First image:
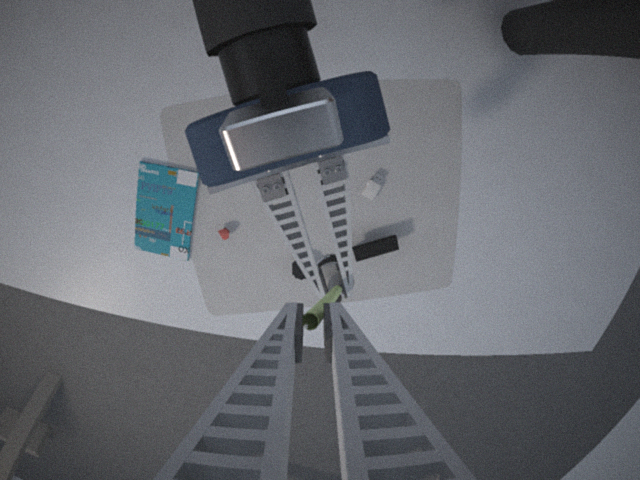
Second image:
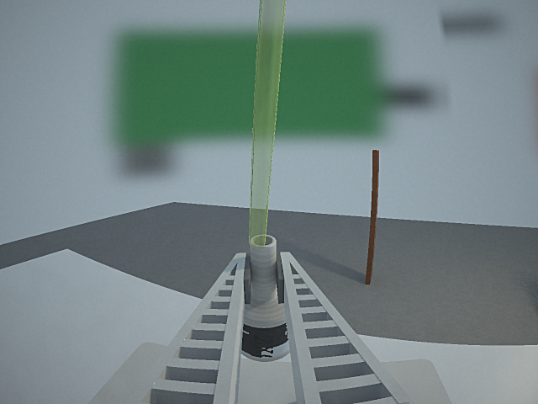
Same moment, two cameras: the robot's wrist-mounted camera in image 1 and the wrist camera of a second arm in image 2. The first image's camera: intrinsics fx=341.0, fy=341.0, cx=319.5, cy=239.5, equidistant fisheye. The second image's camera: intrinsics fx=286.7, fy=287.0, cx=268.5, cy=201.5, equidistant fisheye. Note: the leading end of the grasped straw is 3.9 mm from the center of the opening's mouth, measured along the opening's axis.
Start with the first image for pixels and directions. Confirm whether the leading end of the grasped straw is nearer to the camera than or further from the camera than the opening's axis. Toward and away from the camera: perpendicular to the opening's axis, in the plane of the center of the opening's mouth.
nearer

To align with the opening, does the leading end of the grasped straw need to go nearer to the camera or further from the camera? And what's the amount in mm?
8.1 mm further

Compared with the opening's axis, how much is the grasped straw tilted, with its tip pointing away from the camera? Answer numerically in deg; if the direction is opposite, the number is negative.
17

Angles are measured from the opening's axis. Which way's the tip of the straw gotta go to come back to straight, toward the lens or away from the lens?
Toward

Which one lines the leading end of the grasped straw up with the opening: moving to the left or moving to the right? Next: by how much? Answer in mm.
1.7 mm left

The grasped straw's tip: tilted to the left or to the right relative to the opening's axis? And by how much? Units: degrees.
5° right

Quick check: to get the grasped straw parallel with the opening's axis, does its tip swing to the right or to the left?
left

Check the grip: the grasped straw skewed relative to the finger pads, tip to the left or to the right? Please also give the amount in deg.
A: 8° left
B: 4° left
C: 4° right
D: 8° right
D
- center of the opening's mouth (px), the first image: (336, 298)
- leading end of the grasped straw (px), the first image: (337, 290)
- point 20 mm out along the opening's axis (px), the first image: (338, 309)
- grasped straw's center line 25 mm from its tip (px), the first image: (334, 293)
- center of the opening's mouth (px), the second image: (262, 240)
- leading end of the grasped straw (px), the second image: (257, 241)
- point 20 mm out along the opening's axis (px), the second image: (262, 198)
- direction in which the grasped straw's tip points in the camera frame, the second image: [-0.07, 0.77, 0.64]
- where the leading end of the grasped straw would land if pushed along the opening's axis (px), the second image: (257, 249)
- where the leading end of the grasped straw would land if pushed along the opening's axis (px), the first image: (337, 288)

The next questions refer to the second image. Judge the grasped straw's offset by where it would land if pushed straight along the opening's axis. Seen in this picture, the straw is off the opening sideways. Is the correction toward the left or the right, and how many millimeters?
Toward the right, 2.5 mm
